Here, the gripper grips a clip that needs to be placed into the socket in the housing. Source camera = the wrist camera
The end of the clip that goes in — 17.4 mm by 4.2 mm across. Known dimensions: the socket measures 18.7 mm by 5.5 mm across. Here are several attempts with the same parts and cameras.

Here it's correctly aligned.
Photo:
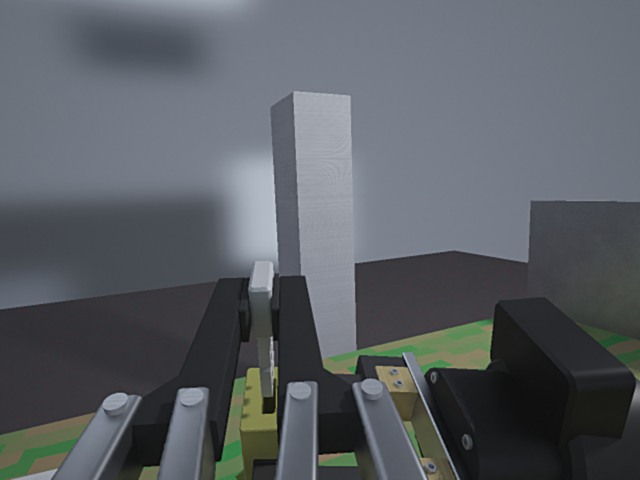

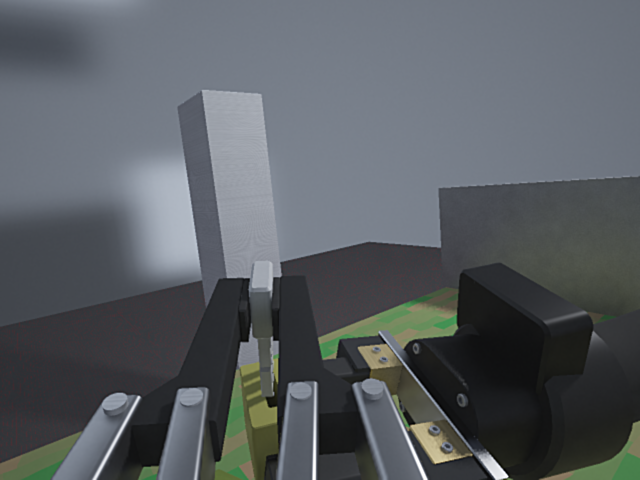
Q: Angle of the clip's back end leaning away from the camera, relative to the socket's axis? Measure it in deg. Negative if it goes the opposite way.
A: -0.3

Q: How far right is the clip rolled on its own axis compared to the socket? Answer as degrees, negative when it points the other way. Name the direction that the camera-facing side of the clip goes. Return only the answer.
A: -12.2

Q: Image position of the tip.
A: (267, 381)

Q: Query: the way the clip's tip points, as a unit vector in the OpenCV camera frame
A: [0.00, 0.92, 0.39]

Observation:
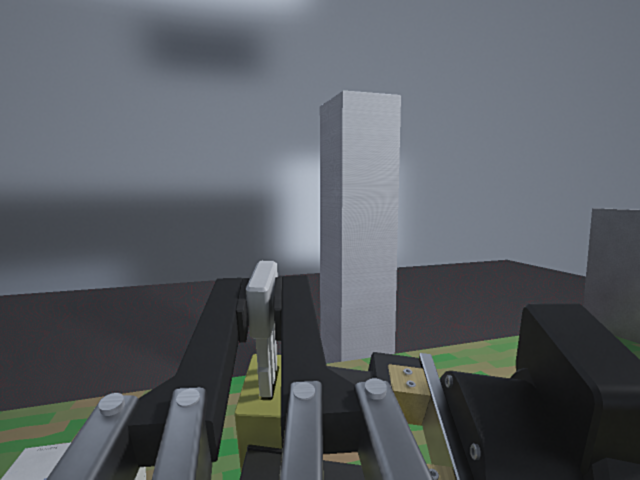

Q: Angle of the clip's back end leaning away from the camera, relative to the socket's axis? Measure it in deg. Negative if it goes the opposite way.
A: -0.1

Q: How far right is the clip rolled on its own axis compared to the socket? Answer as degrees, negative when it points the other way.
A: 0.0

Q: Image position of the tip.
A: (268, 381)

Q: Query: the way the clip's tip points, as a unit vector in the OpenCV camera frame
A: [0.00, 0.92, 0.39]

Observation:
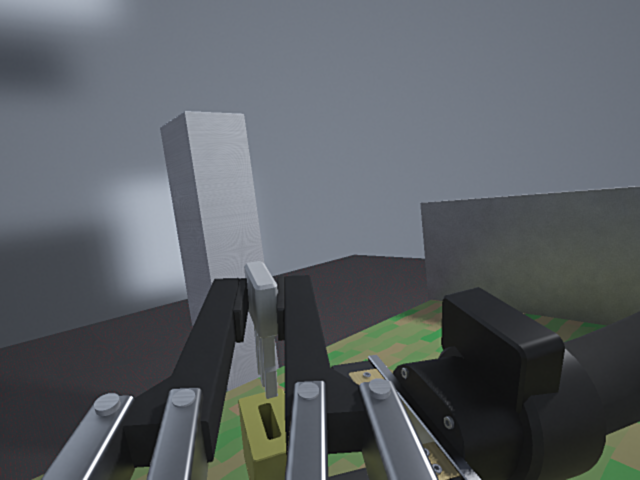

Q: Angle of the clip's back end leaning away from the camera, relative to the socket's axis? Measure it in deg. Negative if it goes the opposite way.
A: 0.0

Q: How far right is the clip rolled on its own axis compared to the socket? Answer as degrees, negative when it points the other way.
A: 0.0

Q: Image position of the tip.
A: (267, 383)

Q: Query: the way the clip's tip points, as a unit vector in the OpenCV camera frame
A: [0.01, 0.94, 0.35]

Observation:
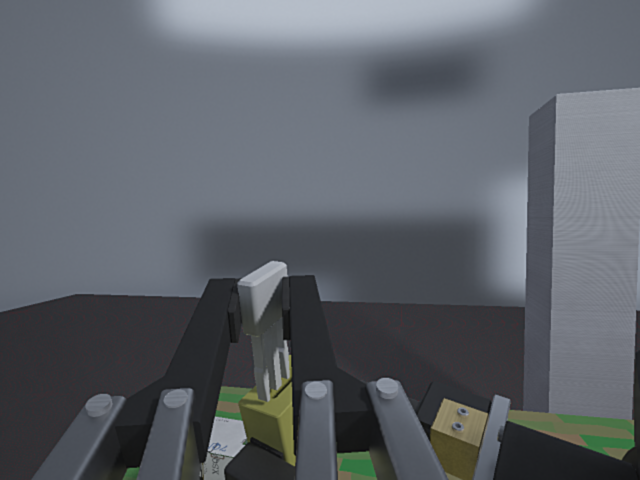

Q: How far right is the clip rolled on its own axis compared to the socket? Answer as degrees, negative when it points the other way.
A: 5.9

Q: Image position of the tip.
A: (274, 387)

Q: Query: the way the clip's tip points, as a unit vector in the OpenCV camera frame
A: [0.05, 0.96, 0.29]

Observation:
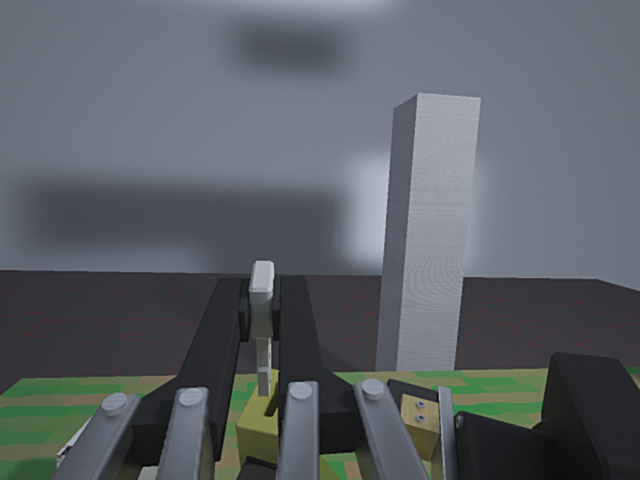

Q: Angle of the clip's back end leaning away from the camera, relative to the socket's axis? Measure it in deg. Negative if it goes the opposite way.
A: -0.6

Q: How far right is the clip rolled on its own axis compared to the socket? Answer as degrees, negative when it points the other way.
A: 18.2

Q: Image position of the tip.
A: (264, 381)

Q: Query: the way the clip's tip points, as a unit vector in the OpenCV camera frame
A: [-0.03, 0.92, 0.39]
